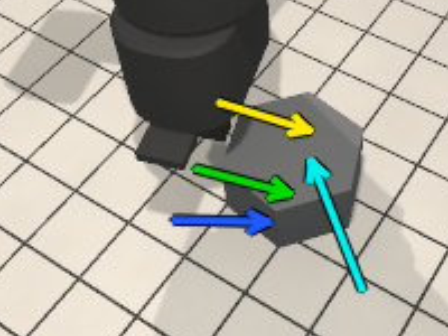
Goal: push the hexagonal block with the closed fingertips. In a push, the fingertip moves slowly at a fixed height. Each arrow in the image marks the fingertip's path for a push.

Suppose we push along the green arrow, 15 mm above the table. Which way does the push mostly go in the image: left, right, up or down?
right

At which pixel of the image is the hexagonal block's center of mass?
(294, 167)

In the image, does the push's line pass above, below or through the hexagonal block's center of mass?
Below it

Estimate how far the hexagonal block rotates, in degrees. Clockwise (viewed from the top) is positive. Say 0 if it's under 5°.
-19
